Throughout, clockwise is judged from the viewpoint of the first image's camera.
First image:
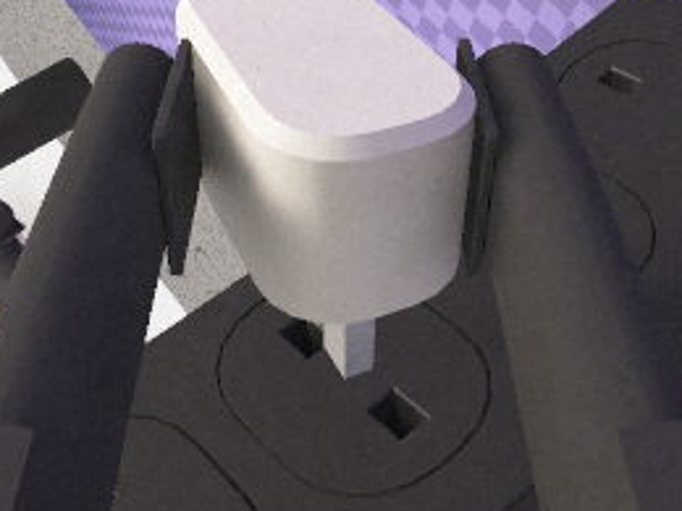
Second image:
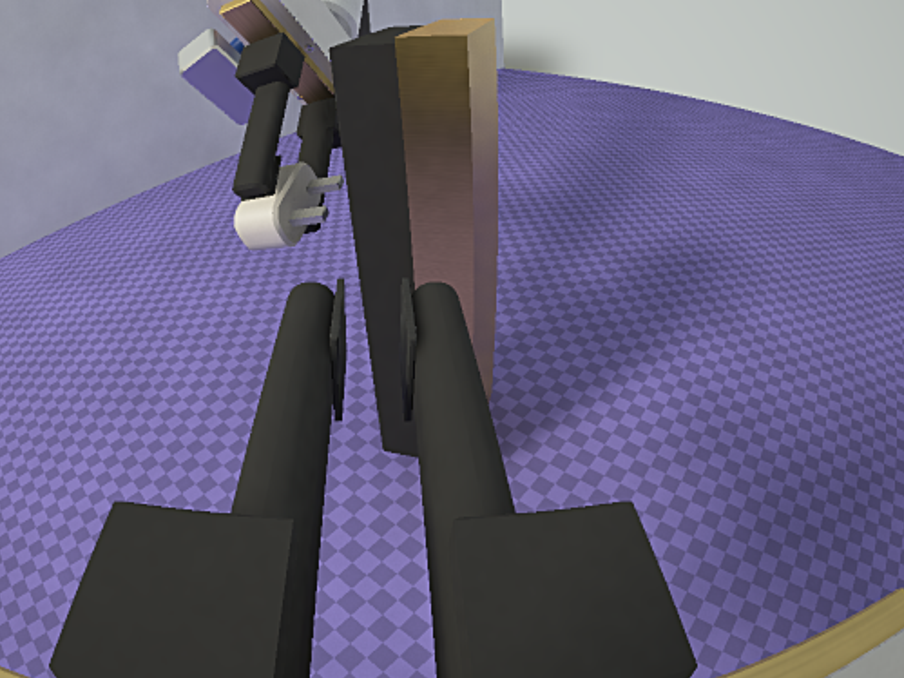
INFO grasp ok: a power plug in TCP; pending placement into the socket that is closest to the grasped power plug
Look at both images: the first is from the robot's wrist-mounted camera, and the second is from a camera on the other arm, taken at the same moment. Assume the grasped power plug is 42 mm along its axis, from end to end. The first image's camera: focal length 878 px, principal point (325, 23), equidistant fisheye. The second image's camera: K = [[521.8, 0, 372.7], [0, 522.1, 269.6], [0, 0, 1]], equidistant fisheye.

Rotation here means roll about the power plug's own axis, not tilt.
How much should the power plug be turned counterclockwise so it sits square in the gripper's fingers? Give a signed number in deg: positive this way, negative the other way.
-24
